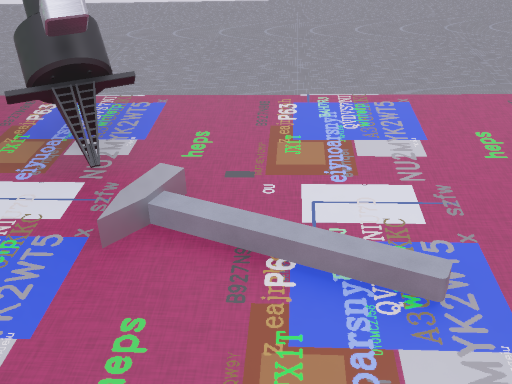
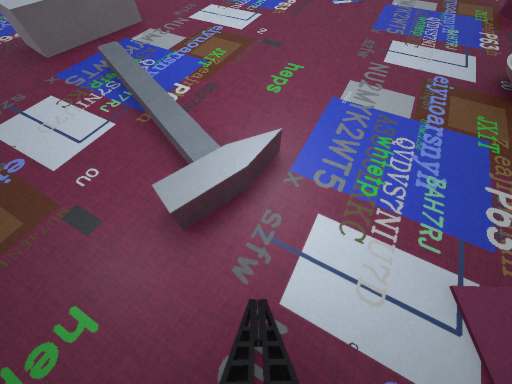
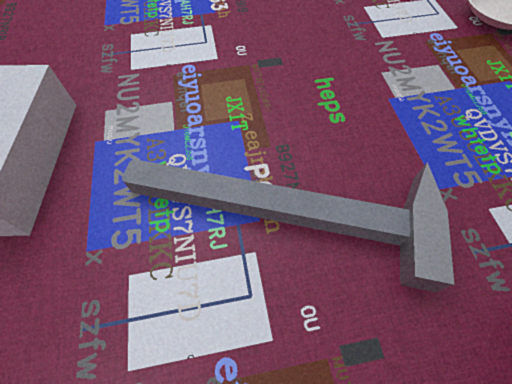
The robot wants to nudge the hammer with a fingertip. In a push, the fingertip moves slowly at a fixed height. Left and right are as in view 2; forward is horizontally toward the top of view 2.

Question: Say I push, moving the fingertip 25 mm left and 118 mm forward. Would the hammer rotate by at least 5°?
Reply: Yes.

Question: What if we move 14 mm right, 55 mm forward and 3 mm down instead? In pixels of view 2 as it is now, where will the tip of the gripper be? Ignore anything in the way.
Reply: (278, 210)

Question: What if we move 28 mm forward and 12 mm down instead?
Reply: (257, 255)

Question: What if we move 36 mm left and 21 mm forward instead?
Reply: (193, 261)

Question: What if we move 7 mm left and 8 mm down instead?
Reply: (245, 303)
